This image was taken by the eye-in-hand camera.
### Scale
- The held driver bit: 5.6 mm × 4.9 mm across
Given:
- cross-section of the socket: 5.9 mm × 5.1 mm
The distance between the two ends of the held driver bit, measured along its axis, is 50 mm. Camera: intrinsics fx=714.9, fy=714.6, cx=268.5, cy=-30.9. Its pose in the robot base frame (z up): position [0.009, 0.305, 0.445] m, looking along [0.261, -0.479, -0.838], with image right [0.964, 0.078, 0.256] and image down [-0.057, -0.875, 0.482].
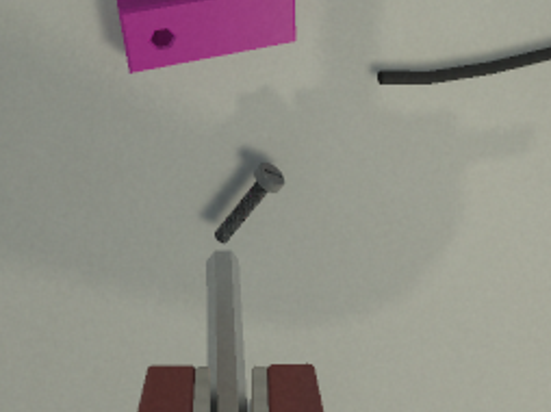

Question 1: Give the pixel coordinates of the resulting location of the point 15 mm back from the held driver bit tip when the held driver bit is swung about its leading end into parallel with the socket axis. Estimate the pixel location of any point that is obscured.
(241,337)
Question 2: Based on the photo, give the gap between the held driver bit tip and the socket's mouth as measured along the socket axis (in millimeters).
65.5
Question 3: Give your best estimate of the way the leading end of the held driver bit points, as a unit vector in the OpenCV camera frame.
[-0.08, -0.41, 0.91]
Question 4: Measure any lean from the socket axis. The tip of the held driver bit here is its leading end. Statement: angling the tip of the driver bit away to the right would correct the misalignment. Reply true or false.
false
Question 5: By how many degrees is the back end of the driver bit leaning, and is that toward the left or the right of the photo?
9°, toward the left.
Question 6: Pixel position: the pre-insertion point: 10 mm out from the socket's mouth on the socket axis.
(167,62)
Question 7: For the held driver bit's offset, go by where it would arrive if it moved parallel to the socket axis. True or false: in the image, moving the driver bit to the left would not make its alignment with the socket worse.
True
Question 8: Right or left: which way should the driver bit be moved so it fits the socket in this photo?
left
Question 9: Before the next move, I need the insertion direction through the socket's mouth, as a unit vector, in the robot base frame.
[0.00, 0.00, -1.00]
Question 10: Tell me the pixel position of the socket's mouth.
(162,39)
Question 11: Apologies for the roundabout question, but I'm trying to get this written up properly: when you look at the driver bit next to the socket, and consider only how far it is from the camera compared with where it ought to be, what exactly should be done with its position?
Move it closer to the camera
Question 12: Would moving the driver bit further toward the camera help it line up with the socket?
Yes
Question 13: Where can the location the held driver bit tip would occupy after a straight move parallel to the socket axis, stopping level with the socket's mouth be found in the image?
(170,45)
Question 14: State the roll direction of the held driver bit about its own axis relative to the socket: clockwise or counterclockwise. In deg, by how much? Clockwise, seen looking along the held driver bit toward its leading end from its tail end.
Hard to tell from this view: somewhere between 19° clockwise and 9° counterclockwise. I'd look again from closer, or from another side.
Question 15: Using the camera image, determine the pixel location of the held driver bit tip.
(222,259)
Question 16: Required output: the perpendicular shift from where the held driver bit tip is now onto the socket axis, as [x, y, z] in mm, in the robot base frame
[-1.9, 2.1, 0.0]
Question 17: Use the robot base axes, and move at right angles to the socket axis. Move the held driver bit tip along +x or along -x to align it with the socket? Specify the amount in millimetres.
1.9 mm -x
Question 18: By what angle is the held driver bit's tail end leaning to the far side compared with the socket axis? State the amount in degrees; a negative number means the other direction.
-7
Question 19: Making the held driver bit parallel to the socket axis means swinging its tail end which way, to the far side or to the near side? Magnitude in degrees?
7° to the far side
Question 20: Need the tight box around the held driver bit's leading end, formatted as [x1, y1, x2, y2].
[207, 248, 237, 269]
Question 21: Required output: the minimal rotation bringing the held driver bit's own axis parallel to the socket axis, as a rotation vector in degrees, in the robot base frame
[5, 10, 0]
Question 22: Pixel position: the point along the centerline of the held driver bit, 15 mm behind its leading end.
(225,334)
